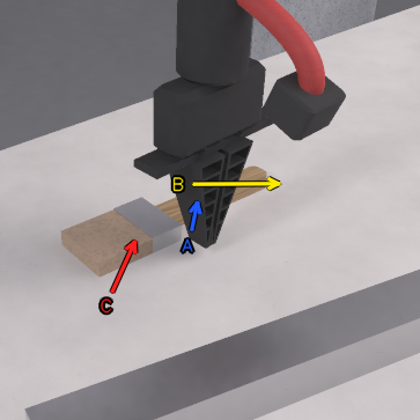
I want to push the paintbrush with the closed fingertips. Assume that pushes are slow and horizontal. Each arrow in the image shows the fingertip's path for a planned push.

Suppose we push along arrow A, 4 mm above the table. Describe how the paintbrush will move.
It slides, and turns counterclockwise by about 15° (seen from above).

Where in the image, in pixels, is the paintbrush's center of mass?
[158, 219]

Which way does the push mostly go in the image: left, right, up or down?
up
